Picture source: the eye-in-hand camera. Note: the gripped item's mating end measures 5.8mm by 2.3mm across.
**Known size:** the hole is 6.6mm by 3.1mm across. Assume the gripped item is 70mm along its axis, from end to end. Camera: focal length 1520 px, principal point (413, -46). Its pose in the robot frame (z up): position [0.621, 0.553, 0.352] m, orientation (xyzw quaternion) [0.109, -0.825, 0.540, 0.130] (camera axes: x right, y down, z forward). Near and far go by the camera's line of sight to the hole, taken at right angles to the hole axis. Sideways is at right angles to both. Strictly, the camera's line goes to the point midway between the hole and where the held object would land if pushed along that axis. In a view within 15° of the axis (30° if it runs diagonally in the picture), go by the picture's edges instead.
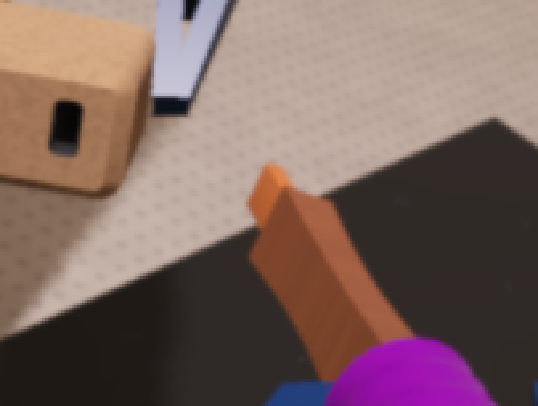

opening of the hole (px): (65, 128)
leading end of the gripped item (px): (264, 186)
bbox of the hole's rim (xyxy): [49, 100, 82, 156]
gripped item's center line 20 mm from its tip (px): (307, 258)
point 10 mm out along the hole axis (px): (47, 160)
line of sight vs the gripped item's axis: 26 degrees
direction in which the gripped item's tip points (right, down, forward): [-0.32, -0.24, 0.92]
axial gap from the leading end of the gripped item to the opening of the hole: 6 mm
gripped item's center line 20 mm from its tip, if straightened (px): (248, 263)
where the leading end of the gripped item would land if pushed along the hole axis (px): (267, 167)
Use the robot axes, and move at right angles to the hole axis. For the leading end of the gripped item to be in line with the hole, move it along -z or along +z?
-z
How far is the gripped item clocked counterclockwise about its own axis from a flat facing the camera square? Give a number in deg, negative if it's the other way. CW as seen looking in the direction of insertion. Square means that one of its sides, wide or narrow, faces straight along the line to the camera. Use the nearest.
36
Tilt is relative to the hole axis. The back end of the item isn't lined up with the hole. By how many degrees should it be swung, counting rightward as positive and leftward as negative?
-16°
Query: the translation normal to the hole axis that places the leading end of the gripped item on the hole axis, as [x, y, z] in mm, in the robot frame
[24.3, 0.5, -3.1]
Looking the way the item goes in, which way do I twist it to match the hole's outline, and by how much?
Counterclockwise, 16°
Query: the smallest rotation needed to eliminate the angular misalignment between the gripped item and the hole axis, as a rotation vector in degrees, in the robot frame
[-6, 3, -16]
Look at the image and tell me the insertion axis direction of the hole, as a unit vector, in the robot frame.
[0.00, -0.99, -0.16]
